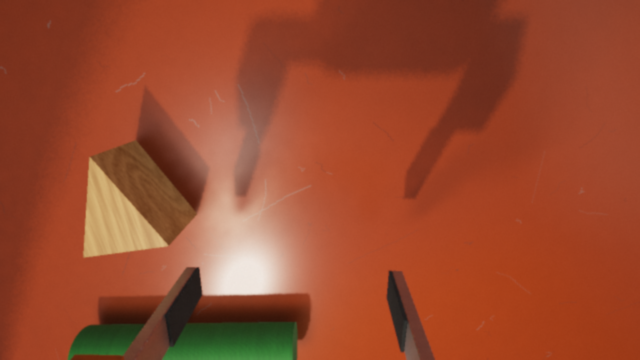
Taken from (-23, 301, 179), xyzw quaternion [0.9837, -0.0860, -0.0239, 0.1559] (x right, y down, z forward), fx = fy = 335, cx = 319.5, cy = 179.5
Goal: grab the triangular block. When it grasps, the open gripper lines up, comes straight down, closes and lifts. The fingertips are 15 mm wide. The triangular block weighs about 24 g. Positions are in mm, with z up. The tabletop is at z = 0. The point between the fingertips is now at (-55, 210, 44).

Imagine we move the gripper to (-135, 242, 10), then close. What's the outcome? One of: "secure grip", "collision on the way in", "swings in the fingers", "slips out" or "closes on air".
secure grip
